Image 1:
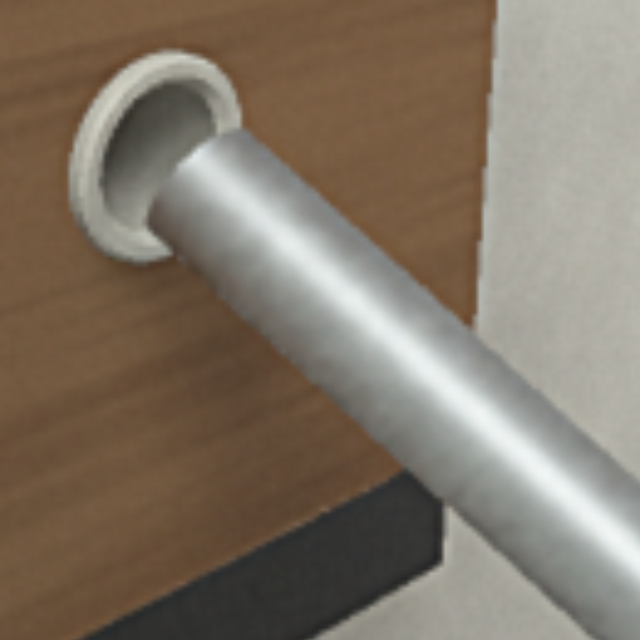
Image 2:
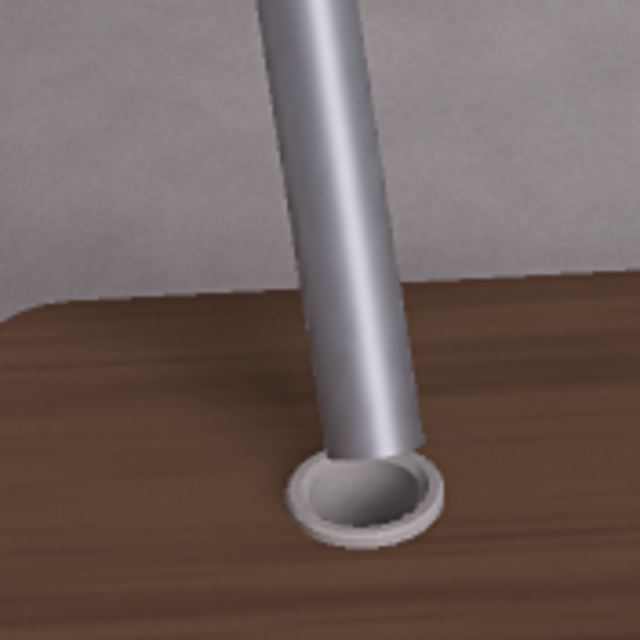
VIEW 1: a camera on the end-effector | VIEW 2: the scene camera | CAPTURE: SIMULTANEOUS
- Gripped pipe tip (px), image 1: [199, 181]
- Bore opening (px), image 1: [167, 160]
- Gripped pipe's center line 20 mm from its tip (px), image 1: [406, 369]
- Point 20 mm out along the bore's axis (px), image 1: [385, 231]
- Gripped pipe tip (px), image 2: [375, 449]
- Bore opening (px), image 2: [364, 487]
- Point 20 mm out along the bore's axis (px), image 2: [355, 317]
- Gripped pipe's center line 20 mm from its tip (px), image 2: [343, 242]
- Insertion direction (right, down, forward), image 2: [0.06, 0.77, 0.64]
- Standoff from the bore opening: 4 mm
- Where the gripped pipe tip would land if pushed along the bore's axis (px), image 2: [376, 485]
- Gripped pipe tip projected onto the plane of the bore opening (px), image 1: [155, 166]

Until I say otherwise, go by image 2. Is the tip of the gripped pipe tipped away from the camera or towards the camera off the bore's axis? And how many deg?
Towards, 28°

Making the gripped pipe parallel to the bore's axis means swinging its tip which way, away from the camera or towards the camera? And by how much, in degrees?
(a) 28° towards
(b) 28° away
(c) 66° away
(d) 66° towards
b

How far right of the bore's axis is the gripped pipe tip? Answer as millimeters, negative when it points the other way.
1

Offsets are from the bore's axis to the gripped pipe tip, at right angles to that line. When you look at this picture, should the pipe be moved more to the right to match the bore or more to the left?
left

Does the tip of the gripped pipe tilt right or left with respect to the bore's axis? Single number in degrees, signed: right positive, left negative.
6

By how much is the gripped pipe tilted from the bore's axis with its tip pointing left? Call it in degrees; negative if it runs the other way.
-6
